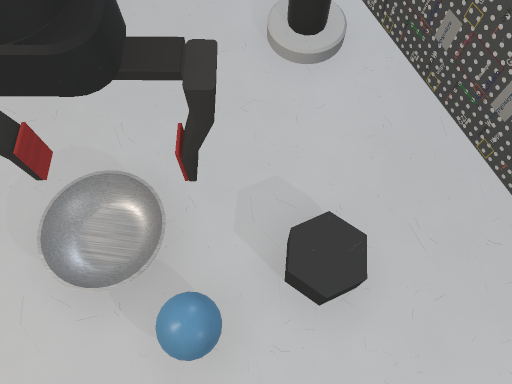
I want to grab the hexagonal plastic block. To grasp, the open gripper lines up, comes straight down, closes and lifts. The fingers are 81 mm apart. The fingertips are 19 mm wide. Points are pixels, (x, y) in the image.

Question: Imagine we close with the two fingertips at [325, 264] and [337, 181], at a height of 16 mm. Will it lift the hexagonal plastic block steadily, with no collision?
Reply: No
